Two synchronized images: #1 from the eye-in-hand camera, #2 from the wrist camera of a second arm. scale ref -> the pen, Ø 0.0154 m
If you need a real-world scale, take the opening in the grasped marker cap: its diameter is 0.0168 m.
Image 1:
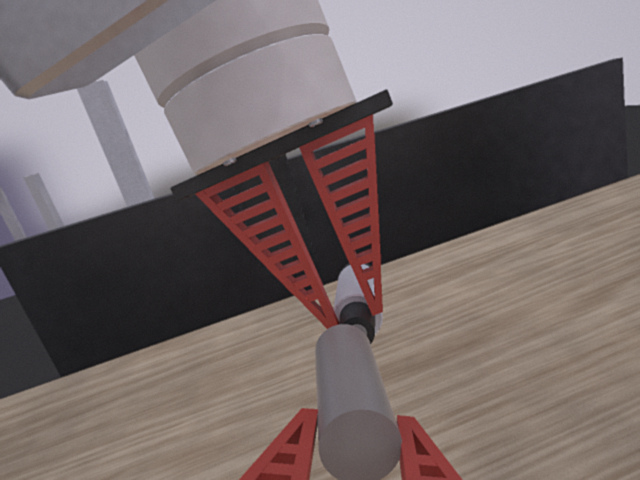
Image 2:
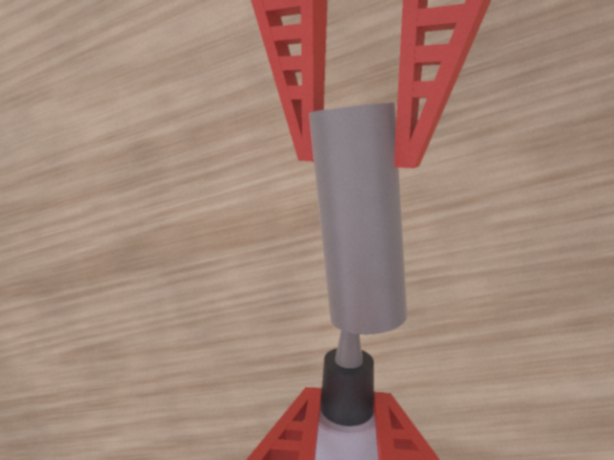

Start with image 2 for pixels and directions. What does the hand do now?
Tilt the grasped marker cap's tail end 7 deg right, pivoting on its leading end. Move the grasped marker cap 4.6 mm left and 1.6 mm to the far side. Then push it straight on.
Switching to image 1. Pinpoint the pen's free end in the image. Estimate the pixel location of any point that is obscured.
[356, 345]
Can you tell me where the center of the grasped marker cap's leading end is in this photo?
[342, 350]
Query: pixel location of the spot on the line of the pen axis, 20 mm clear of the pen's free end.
[356, 373]
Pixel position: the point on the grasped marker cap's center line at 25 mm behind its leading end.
[349, 386]
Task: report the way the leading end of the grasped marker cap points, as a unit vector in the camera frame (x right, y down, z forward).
[-0.03, -0.19, 0.98]
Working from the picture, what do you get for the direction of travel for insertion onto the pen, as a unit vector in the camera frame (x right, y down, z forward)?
[0.09, -0.21, 0.97]
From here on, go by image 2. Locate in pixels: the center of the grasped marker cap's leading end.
[368, 316]
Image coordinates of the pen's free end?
[350, 326]
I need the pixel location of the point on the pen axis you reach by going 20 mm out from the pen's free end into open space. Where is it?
[353, 256]
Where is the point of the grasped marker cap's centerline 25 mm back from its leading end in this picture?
[360, 224]
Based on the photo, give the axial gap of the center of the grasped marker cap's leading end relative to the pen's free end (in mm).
4.2
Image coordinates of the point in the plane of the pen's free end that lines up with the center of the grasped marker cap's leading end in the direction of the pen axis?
[367, 331]
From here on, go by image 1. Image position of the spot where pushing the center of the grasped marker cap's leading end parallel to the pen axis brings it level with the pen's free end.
[343, 345]
